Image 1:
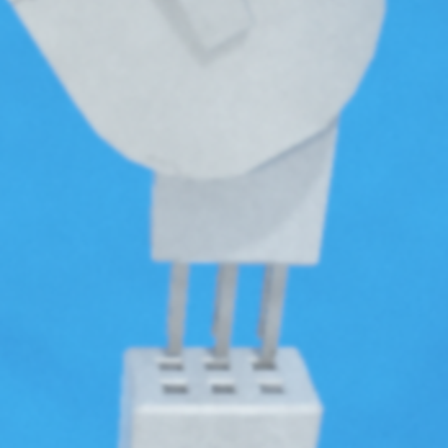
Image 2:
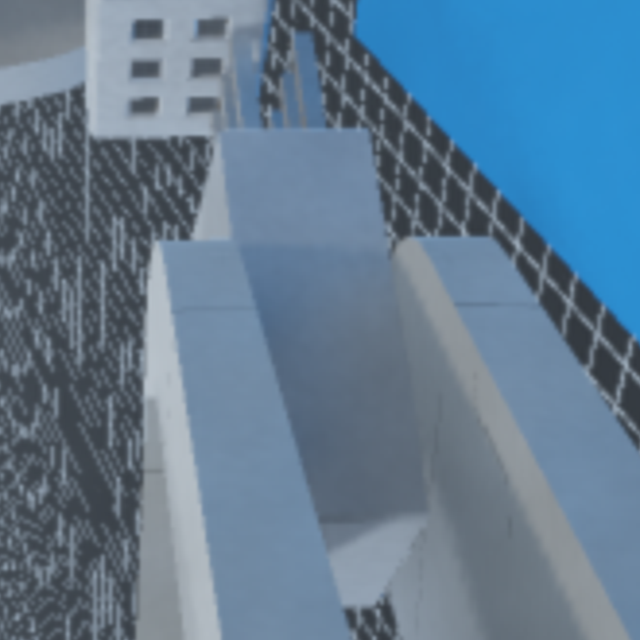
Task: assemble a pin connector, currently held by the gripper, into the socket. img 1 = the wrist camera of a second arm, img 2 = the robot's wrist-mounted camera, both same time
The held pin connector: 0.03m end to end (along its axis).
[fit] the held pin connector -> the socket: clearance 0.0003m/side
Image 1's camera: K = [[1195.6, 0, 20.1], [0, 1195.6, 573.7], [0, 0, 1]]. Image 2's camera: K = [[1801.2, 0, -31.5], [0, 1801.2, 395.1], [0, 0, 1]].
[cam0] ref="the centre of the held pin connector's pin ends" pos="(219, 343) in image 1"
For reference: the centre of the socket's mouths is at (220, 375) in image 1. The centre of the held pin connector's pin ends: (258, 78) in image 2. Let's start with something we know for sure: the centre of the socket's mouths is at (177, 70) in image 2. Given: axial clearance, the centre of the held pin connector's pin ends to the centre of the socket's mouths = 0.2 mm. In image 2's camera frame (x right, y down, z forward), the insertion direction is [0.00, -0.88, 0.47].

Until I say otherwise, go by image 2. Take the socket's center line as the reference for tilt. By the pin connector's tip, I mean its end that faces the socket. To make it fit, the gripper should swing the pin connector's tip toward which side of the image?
Right

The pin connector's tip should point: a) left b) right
b
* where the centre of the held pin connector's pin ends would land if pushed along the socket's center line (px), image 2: (258, 75)
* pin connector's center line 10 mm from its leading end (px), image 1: (233, 213)
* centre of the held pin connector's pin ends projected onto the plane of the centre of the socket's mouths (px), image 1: (219, 346)
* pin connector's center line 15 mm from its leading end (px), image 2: (289, 301)

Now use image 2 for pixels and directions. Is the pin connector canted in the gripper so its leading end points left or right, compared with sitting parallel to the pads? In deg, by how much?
2° left

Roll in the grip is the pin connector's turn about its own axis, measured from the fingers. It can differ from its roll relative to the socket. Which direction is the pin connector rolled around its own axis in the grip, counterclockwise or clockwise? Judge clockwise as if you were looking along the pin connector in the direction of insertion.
clockwise
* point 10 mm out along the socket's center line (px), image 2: (186, 216)

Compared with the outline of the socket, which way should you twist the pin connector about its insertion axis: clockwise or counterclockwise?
Twist it counterclockwise.

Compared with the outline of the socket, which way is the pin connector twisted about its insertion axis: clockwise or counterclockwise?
It's twisted clockwise.
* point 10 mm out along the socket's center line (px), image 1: (234, 244)

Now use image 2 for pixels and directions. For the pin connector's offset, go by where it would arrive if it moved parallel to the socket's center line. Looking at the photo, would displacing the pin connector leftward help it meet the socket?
Yes

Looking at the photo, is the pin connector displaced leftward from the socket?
No

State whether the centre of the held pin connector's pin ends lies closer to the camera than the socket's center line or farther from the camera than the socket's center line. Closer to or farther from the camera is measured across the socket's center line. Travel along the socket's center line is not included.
farther

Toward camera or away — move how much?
1 mm toward the camera.
